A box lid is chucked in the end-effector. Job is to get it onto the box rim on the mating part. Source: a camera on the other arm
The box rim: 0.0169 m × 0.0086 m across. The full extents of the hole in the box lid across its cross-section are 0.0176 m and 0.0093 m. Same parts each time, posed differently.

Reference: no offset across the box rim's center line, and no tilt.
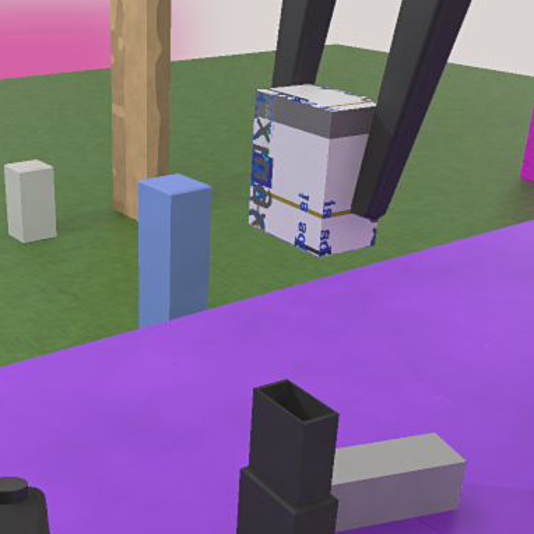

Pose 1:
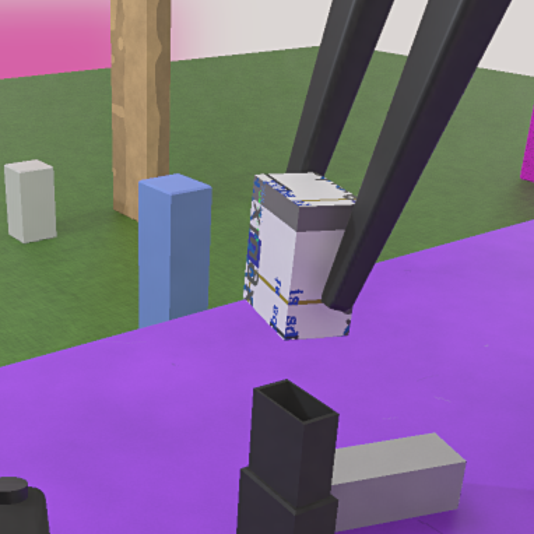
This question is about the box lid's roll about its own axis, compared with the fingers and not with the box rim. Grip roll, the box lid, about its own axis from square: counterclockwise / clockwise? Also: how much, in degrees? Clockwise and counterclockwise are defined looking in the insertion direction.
0 degrees
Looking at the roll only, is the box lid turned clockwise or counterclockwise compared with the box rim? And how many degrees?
14 degrees clockwise
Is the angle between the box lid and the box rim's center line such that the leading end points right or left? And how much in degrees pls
2 degrees left
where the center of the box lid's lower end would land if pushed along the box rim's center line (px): (286, 404)

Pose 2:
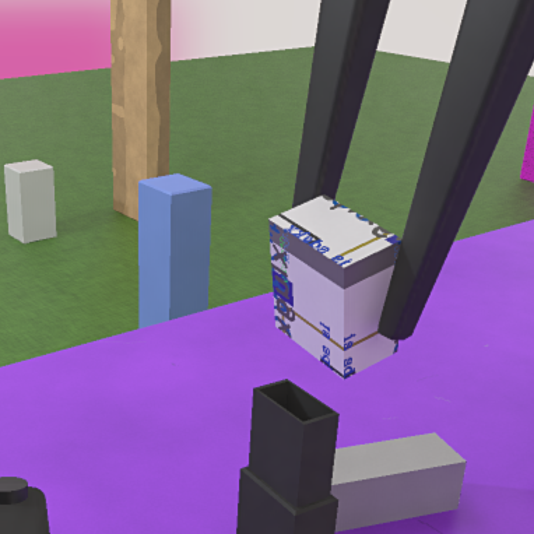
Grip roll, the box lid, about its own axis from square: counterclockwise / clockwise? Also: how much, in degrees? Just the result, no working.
1 degree clockwise
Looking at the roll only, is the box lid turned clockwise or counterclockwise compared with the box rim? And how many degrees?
0 degrees
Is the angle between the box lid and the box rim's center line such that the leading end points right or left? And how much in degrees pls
5 degrees right
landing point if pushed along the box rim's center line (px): (327, 405)

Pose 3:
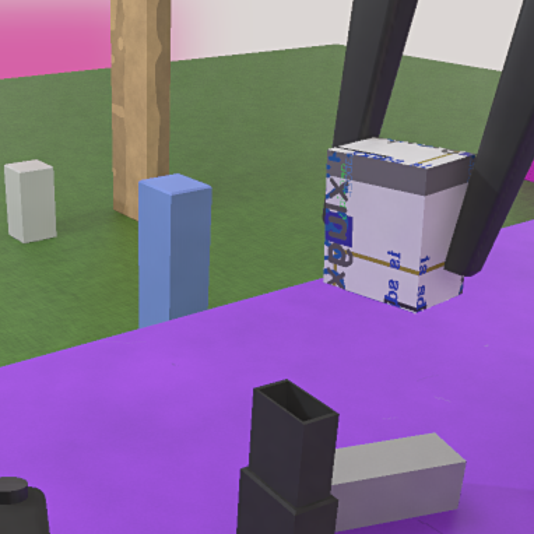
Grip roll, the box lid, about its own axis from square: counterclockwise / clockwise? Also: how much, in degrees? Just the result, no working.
1 degree clockwise
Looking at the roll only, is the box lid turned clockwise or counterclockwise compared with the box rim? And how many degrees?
8 degrees counterclockwise
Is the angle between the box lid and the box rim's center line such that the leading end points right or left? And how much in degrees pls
4 degrees right
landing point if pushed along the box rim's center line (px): (373, 419)

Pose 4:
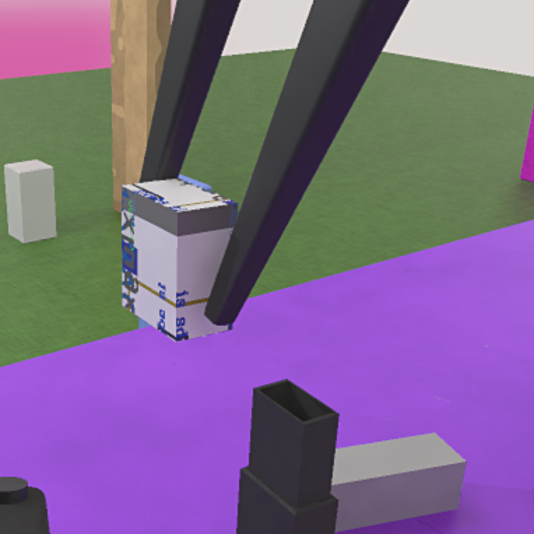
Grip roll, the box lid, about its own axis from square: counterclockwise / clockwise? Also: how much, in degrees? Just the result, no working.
0 degrees
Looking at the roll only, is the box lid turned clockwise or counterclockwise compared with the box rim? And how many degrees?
0 degrees
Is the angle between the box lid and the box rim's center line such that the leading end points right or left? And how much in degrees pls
0 degrees
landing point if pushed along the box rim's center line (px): (174, 392)

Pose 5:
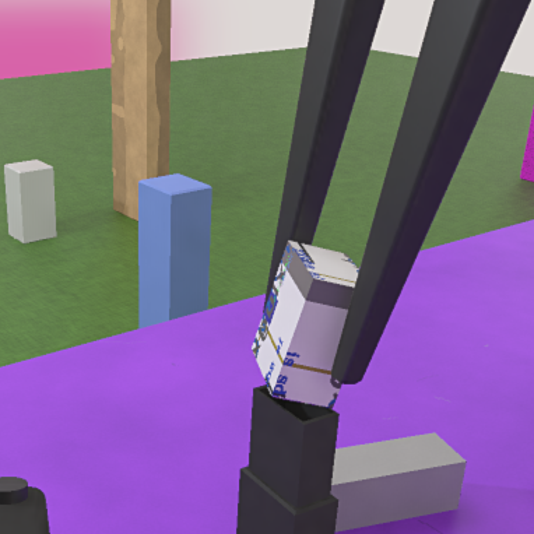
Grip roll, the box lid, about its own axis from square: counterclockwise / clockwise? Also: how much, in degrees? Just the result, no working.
15 degrees clockwise
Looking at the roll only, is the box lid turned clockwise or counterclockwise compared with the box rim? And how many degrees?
25 degrees clockwise
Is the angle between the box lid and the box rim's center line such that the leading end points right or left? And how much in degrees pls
14 degrees left
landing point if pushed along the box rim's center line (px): (288, 393)
